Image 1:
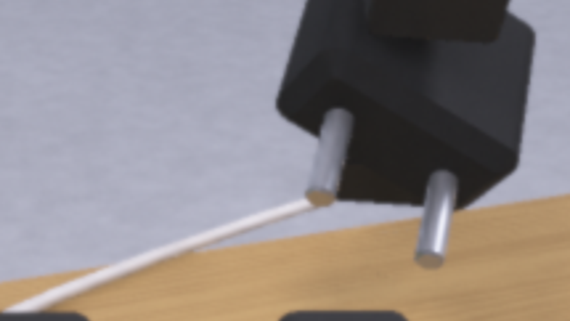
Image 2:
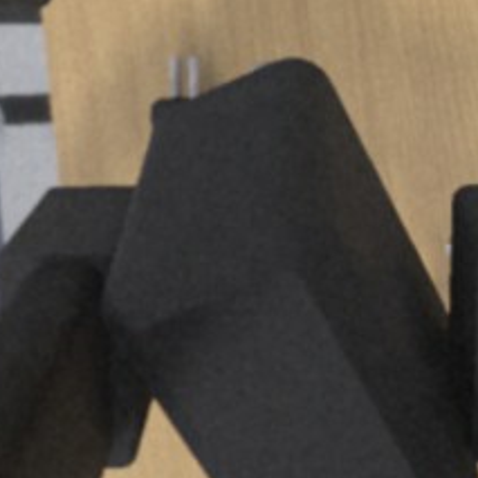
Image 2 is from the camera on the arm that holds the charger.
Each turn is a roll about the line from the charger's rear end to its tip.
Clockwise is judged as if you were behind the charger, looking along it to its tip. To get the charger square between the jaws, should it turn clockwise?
yes

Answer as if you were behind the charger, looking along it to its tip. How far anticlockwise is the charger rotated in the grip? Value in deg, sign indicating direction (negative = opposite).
25

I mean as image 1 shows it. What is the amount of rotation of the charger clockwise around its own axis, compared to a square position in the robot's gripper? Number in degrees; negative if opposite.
25

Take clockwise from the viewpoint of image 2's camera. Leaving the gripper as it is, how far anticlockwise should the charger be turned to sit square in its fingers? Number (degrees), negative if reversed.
-25
